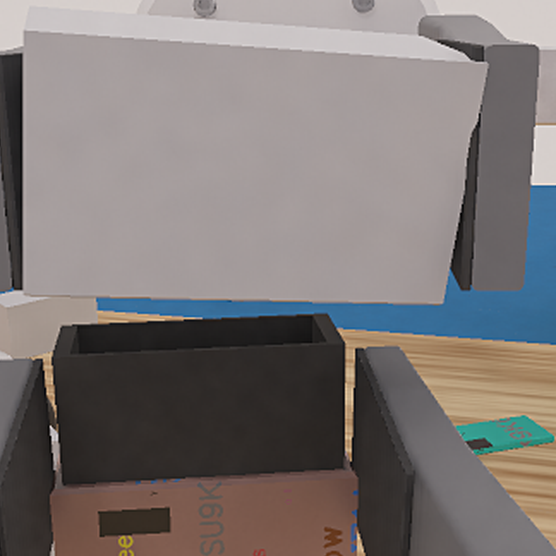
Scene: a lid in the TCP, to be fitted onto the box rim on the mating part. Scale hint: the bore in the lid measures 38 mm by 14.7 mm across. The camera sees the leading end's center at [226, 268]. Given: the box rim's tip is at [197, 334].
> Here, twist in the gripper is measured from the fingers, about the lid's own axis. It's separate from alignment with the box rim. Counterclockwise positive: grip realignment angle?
-14°

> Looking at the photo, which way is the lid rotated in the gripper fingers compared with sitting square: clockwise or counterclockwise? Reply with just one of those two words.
counterclockwise

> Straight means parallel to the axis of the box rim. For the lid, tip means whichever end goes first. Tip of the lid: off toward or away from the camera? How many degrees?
Away, 6°

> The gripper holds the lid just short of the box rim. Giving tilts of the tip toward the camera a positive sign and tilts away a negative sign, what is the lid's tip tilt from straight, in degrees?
-6°

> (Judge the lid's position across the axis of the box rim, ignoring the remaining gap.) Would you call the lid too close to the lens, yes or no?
Yes

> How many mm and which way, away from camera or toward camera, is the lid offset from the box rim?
21.2 mm toward the camera.

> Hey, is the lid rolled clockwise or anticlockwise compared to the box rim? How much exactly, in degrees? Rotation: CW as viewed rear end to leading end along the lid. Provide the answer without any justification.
anticlockwise, 5°

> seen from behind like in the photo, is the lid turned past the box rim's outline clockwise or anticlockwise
anticlockwise

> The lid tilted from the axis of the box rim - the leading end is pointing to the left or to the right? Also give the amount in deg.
left, 6°

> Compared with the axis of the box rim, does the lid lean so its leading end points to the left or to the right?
left
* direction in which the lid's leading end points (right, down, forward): [-0.09, 0.91, 0.40]
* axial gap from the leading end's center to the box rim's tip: 14.0 mm
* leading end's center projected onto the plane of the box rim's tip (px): [230, 390]
